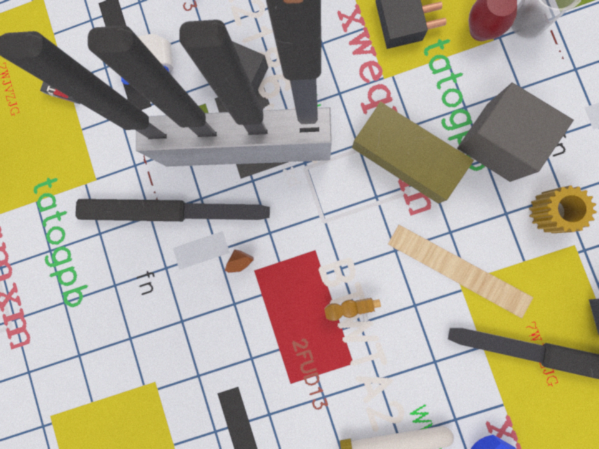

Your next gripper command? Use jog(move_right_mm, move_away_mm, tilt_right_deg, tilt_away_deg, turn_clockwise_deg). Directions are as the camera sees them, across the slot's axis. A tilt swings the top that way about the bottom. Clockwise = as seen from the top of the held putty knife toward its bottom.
jog(0.2, 0.1, 0, 0, 0)
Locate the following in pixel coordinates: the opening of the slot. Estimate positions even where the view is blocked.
(309,129)
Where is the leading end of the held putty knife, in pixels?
(308,123)
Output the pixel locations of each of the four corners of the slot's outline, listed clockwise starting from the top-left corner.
(299,127), (319,126), (319,131), (299,132)
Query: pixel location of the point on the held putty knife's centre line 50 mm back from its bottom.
(303,83)
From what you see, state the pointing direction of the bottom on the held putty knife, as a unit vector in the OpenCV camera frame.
[0.06, 0.06, 1.00]
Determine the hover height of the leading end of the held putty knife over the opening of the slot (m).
0.012 m
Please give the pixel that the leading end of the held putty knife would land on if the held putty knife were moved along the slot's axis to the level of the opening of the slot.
(309,130)
